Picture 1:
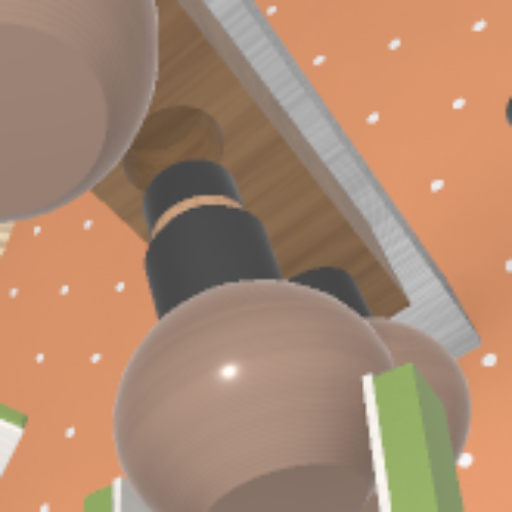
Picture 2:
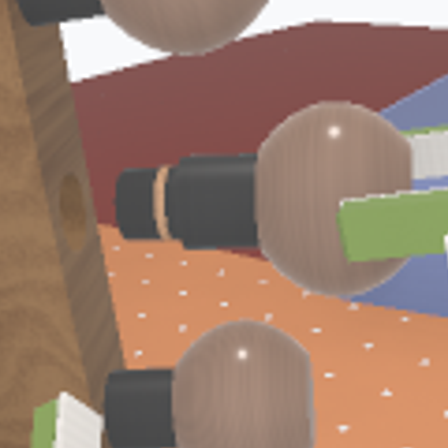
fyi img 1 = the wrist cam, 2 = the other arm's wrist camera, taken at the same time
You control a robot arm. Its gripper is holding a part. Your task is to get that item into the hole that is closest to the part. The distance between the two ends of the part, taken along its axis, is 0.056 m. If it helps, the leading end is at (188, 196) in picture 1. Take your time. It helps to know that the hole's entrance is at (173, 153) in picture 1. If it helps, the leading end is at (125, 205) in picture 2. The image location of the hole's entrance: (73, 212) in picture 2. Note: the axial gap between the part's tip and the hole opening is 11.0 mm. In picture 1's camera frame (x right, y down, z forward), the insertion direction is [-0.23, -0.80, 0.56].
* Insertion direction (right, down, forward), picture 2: [-0.98, 0.05, 0.20]
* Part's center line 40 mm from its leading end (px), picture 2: (327, 199)
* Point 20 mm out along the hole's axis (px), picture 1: (204, 236)

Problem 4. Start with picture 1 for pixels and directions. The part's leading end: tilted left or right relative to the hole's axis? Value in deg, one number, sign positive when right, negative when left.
3
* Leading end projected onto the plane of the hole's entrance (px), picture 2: (73, 210)
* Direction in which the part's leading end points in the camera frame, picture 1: [-0.21, -0.84, 0.51]

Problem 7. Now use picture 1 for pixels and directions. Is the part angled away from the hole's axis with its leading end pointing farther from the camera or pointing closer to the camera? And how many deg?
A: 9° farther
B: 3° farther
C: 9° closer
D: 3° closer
D
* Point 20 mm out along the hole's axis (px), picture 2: (169, 202)
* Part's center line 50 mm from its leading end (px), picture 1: (272, 470)
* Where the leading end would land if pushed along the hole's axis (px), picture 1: (172, 152)

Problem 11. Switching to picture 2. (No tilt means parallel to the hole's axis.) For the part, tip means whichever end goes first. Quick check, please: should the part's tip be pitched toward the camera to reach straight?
Yes
